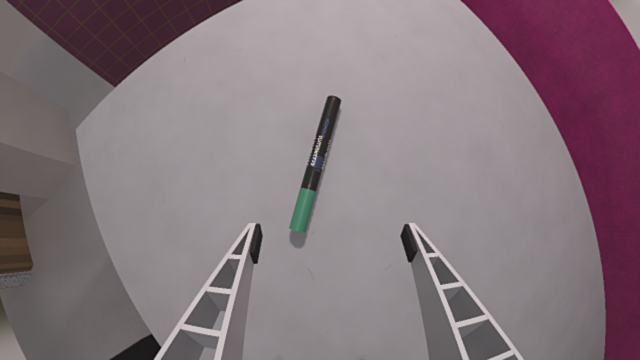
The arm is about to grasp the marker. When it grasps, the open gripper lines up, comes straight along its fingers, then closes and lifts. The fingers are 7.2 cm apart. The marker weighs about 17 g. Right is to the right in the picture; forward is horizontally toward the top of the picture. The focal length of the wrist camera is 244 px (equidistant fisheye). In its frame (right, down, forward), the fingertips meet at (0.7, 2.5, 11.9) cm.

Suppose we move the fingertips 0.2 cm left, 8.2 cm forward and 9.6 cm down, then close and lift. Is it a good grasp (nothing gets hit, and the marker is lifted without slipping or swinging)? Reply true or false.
false

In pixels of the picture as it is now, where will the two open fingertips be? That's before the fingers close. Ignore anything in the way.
(283, 135) and (359, 136)

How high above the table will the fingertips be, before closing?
2.4 cm

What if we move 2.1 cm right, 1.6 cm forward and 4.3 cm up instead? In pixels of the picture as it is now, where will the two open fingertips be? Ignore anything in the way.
(298, 189) and (484, 190)

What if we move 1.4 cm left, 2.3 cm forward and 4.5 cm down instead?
(255, 192) and (359, 194)

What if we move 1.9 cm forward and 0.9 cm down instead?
(265, 194) and (395, 195)

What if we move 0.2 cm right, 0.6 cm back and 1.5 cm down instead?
(270, 238) and (395, 237)
